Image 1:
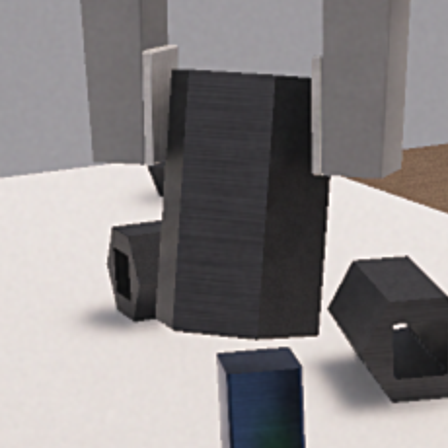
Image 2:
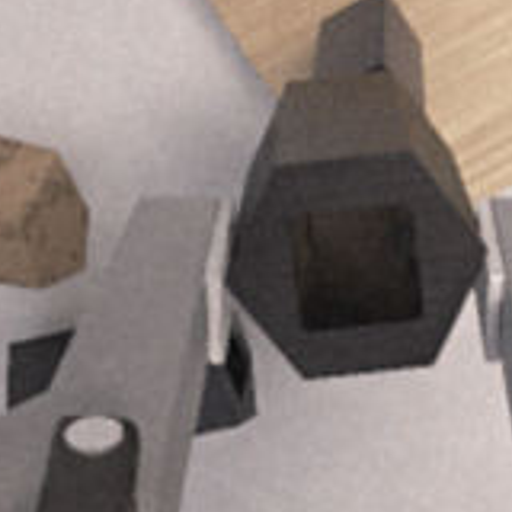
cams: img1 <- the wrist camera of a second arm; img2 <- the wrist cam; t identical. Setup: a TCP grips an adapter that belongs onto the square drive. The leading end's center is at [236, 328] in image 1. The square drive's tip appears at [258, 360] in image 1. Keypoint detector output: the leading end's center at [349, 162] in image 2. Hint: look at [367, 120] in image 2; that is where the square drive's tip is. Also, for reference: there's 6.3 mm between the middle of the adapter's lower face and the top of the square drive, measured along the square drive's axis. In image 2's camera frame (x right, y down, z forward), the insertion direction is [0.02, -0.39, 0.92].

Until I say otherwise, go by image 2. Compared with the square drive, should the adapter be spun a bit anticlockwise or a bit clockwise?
anticlockwise

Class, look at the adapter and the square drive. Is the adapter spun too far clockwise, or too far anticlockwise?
clockwise

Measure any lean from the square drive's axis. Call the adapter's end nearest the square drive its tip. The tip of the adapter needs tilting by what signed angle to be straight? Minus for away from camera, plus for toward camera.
+10.7°

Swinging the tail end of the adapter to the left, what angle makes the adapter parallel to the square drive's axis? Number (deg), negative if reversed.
2.1

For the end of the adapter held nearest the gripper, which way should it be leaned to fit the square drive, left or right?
left

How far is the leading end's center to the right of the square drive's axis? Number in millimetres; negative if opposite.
-2

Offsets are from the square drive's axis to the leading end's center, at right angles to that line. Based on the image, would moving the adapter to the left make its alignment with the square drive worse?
Yes

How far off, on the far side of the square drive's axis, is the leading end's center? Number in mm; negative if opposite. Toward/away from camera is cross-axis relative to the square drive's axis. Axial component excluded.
3
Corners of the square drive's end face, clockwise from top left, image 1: [215, 352], [289, 346], [303, 367], [226, 374]
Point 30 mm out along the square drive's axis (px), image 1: [250, 182]
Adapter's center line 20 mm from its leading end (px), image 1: [244, 206]
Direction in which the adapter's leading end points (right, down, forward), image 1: [-0.07, 0.99, 0.10]
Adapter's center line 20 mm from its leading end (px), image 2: [352, 207]
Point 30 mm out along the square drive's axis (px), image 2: [363, 225]
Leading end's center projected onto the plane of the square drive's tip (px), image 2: [350, 142]
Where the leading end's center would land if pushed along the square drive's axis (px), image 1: [237, 365]

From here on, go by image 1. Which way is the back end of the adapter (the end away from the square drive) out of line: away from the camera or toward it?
Away from the camera

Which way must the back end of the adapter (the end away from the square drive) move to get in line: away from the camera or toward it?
Toward it

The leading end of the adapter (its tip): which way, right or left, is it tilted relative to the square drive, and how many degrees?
Left, 6.6°
